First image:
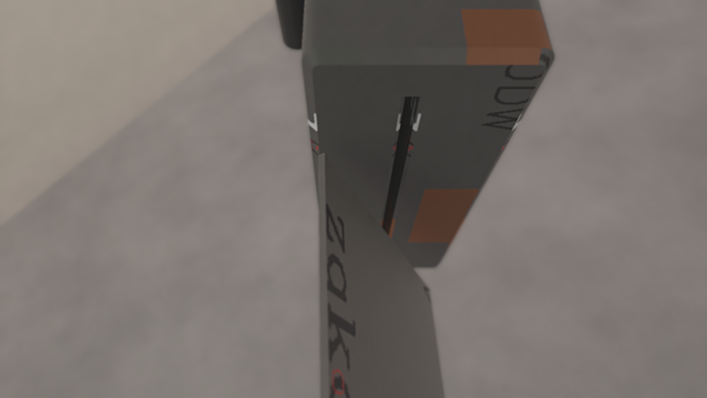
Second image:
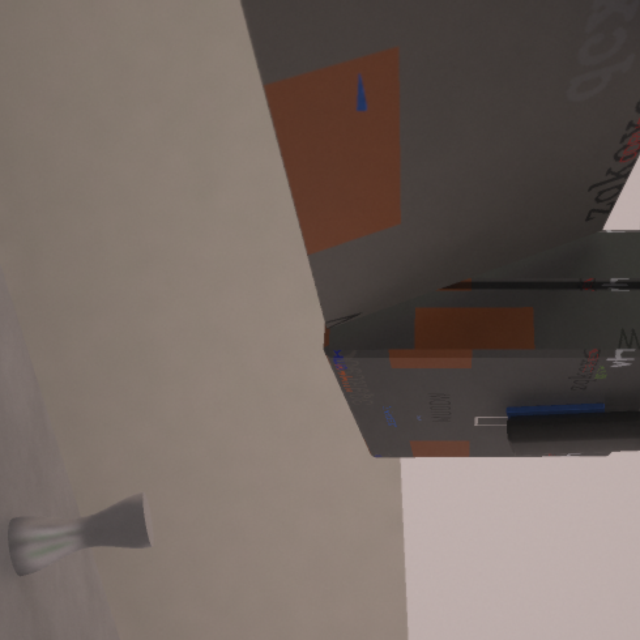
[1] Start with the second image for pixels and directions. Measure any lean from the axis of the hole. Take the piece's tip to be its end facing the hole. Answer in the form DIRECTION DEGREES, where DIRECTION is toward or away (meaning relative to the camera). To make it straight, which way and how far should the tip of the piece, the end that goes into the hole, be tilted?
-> toward 2
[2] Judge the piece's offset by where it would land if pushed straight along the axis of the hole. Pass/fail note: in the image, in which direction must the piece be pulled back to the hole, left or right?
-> Right
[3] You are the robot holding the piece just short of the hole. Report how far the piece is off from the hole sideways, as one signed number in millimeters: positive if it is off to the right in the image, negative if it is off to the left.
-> -5.1 mm
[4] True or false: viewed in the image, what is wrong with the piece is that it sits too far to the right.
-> False
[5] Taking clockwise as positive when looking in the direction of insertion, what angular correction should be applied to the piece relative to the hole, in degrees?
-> 23°
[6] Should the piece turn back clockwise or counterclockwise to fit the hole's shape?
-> clockwise
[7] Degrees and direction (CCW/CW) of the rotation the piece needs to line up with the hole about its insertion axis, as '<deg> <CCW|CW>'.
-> 23 CW
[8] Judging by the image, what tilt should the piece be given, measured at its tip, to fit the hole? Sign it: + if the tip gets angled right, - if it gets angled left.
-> 4°
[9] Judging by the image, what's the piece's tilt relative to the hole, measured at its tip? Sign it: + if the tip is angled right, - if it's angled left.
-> -4°
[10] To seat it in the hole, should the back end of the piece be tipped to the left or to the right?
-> left
